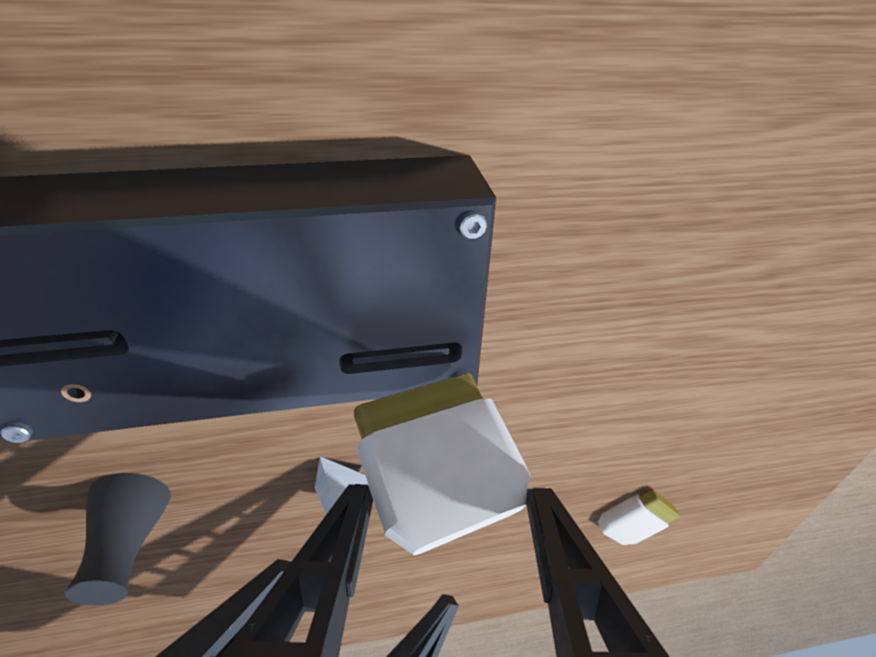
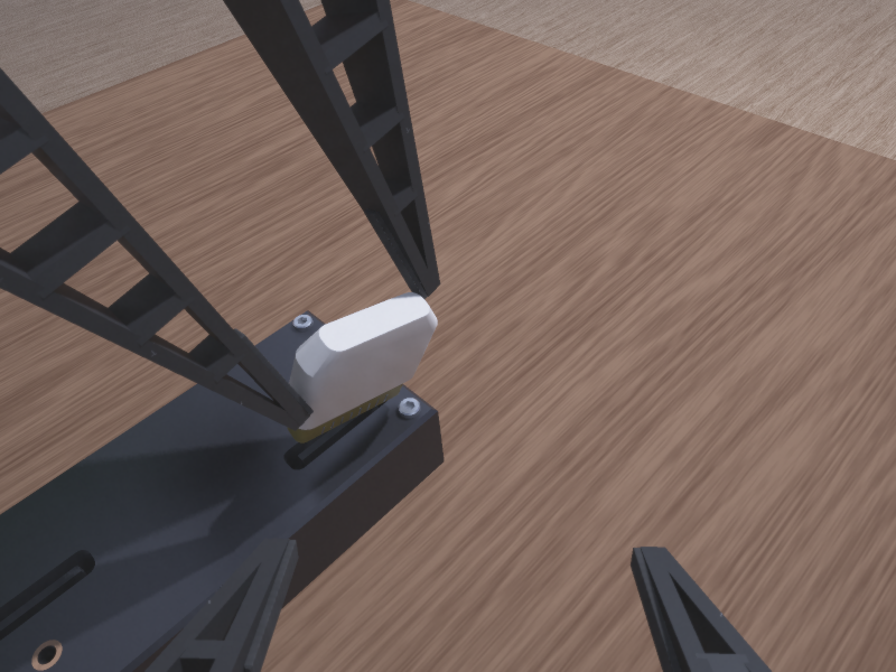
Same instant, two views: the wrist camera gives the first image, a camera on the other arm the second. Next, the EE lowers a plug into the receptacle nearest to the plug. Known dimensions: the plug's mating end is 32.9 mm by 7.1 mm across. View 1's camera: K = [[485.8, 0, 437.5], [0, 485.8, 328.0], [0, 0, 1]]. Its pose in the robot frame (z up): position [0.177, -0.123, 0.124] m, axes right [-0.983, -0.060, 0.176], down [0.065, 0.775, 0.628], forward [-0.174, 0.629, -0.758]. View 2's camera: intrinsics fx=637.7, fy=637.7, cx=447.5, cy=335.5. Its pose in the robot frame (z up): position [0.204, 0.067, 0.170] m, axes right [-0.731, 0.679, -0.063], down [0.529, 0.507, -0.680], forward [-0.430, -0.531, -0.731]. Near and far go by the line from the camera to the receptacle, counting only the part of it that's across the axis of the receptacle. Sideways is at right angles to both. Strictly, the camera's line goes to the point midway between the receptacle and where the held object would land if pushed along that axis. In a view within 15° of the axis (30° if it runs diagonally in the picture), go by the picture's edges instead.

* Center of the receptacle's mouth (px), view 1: x=402, y=358
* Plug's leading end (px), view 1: x=414, y=394
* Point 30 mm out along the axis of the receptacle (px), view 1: x=417, y=448
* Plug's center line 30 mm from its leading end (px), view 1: x=461, y=504
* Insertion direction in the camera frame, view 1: [-0.18, -0.63, 0.76]
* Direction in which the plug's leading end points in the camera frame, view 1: [-0.39, -0.78, 0.49]
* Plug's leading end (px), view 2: x=346, y=407
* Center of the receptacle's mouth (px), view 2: x=338, y=425
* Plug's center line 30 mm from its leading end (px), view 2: x=371, y=336
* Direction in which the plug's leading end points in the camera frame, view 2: [-0.31, 0.62, 0.72]
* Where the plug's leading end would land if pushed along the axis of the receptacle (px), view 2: x=352, y=429
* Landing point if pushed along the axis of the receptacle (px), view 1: x=409, y=368

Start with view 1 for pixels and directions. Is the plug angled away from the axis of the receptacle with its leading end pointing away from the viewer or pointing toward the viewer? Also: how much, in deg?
Toward, 18°

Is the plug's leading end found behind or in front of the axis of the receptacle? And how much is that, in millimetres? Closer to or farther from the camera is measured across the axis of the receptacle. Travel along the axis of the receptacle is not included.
Behind, 4.2 mm

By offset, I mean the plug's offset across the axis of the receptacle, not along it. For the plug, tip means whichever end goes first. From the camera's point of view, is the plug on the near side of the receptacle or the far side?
The far side.

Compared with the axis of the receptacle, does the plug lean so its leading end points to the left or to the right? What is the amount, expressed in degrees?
Left, 11°

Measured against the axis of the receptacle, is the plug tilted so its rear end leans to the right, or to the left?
Right

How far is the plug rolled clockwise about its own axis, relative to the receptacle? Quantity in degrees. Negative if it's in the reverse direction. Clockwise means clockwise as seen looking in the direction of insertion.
4

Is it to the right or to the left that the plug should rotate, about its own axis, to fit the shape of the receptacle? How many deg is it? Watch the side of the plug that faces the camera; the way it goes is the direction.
Left, 4°

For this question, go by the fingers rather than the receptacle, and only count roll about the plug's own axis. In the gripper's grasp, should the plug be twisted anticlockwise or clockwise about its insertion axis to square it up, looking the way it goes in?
Anticlockwise

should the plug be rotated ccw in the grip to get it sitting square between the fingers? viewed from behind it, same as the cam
yes

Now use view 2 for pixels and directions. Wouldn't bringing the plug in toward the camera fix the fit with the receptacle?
No

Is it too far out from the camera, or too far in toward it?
Too far in toward the camera, 2.8 mm.
